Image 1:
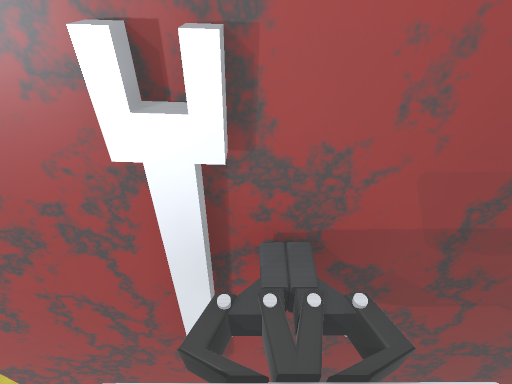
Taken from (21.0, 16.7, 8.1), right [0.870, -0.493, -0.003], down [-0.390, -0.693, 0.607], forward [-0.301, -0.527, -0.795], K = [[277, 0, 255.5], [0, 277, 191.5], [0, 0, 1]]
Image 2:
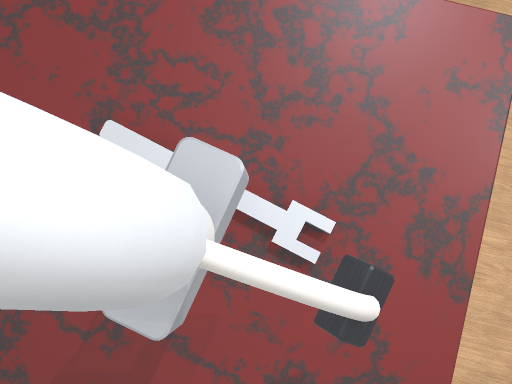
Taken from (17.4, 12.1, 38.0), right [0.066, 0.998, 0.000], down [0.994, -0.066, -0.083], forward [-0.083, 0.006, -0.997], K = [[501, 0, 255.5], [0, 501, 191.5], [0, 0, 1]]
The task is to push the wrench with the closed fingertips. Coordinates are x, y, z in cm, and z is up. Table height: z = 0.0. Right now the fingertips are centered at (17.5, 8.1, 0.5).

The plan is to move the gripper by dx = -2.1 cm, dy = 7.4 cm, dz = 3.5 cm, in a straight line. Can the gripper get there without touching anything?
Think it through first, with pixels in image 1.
Path of the gripper's tip: (284, 256) to (47, 216)
Height above the table: 0.5 cm to 4.0 cm
Nothing is in the way.
Answer: Yes.
